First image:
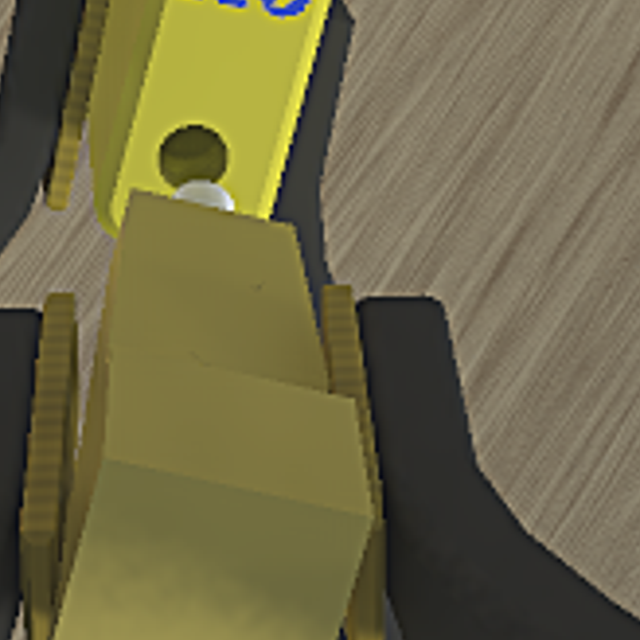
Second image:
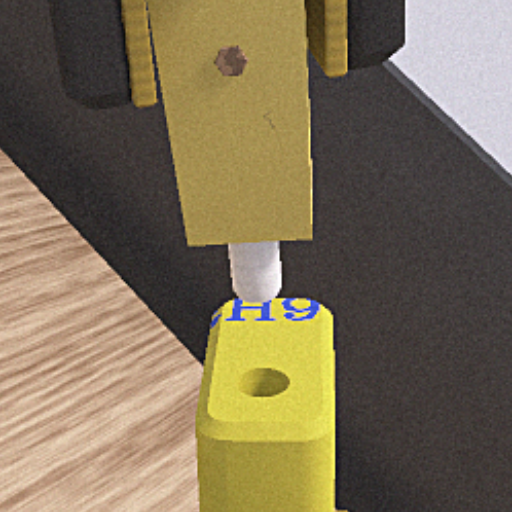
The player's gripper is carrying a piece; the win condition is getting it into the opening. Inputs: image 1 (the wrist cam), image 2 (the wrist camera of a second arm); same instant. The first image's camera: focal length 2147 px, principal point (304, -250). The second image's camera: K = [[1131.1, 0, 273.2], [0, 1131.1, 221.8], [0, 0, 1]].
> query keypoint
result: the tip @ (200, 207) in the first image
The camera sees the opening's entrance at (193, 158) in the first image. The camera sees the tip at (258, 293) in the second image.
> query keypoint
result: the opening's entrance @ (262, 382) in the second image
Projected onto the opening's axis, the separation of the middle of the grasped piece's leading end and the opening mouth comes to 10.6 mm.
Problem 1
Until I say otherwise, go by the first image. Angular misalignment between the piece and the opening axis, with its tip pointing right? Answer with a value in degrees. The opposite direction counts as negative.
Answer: 4

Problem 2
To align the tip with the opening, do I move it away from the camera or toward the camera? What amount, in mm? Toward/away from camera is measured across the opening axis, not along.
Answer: away, 0.2 mm
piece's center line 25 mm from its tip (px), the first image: (203, 359)
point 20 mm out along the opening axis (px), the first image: (214, 260)
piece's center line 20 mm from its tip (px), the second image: (240, 109)
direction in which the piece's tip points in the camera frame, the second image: [0.08, 0.90, 0.43]
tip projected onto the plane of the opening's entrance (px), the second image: (260, 381)
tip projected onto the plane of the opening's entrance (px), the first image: (189, 156)

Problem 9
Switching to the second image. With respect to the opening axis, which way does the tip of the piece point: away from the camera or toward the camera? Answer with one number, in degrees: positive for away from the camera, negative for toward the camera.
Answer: 1

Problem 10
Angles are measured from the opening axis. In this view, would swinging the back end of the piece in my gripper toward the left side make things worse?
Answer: Yes
